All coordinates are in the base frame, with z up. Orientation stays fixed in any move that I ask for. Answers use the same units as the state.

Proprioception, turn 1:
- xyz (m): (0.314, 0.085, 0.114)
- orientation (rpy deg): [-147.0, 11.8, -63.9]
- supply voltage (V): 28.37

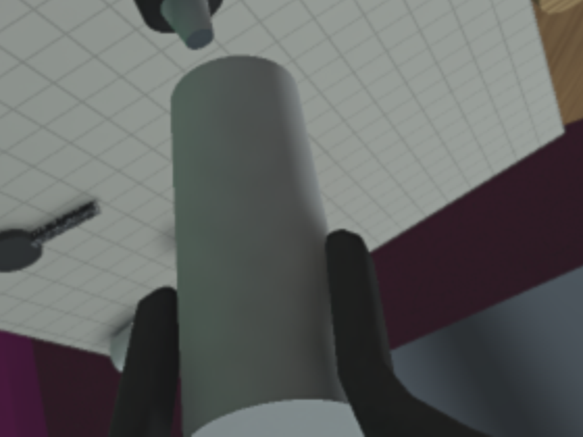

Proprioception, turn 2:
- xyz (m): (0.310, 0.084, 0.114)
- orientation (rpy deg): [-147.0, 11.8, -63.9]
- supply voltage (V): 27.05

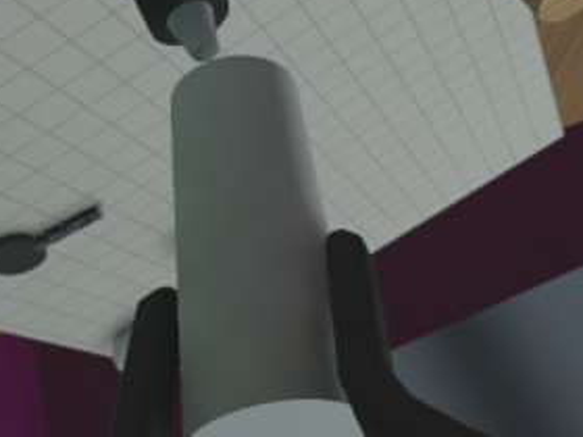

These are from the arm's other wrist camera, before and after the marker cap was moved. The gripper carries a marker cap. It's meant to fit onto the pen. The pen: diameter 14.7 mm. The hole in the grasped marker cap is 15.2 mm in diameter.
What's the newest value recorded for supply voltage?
27.05 V
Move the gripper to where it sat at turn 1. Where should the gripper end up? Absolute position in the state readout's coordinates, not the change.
(0.314, 0.085, 0.114)
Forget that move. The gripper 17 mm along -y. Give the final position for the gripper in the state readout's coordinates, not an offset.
(0.310, 0.067, 0.114)
